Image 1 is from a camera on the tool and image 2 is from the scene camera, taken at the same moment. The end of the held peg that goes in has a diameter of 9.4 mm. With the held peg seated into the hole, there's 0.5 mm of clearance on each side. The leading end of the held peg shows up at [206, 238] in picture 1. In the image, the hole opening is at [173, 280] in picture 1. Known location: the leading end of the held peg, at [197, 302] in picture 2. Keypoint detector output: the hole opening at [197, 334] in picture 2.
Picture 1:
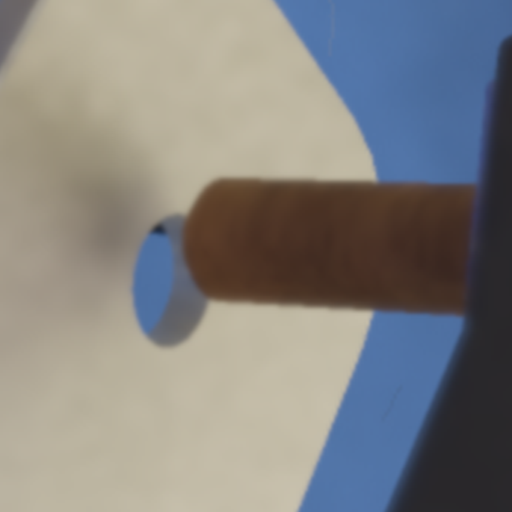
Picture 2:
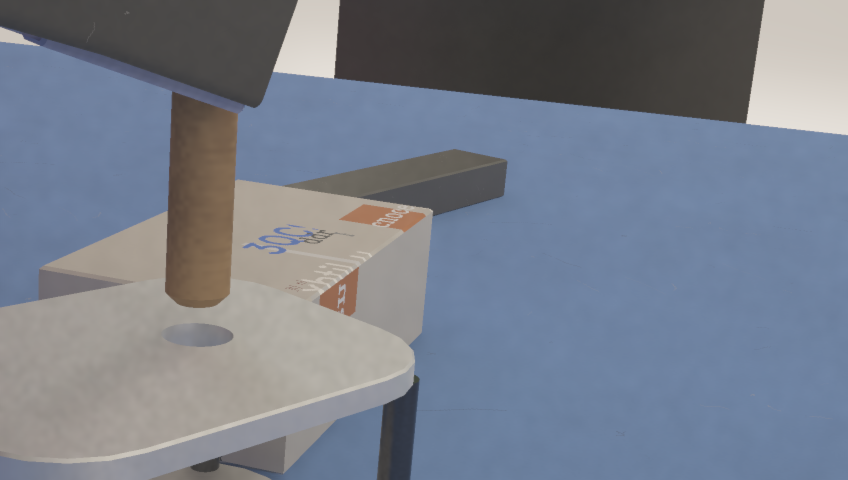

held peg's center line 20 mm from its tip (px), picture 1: [435, 248]
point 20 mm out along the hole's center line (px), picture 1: [399, 303]
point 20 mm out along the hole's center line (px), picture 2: [204, 200]
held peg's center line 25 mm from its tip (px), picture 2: [203, 133]
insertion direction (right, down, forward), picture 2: [-0.09, 0.96, 0.25]
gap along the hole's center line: 4 mm
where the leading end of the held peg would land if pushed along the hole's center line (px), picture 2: [196, 326]
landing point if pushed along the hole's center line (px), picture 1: [166, 235]

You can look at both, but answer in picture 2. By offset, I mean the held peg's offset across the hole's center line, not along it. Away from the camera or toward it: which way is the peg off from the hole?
away

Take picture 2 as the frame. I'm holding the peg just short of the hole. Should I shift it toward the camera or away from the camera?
I should shift it toward the camera.

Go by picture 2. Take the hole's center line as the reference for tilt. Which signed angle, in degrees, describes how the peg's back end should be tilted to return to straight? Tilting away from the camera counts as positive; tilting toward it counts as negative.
-2.7°

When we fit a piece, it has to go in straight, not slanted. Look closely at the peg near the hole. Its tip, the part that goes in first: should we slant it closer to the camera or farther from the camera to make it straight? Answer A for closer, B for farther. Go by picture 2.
B

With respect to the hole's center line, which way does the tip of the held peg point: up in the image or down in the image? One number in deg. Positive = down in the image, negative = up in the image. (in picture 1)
2.3
